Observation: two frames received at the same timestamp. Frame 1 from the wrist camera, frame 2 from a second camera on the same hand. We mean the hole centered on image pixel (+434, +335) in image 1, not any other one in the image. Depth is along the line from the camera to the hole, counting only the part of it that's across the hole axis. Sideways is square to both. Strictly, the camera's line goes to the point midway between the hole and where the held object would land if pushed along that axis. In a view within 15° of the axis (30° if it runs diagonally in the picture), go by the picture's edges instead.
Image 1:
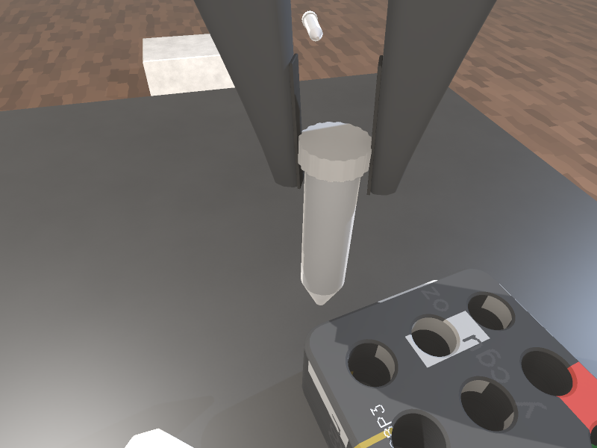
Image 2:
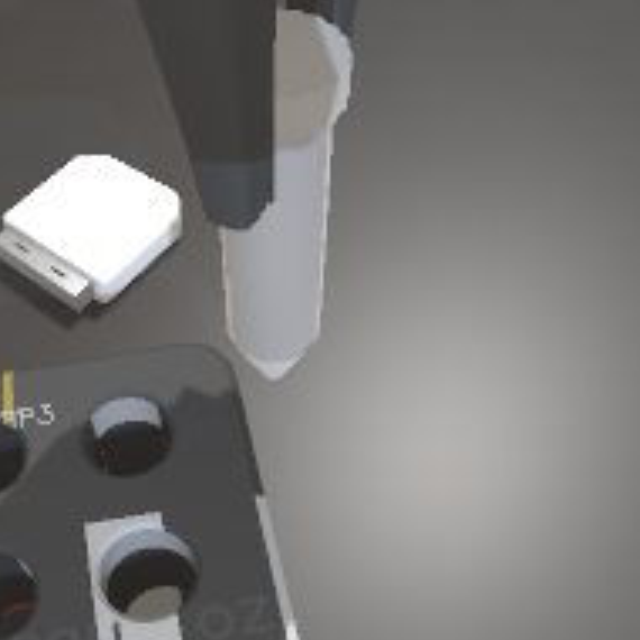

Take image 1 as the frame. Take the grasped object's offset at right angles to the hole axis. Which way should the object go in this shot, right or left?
It should go right.
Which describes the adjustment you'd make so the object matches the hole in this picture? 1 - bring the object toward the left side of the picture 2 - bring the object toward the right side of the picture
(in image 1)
2
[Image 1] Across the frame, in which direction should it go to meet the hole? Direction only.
right
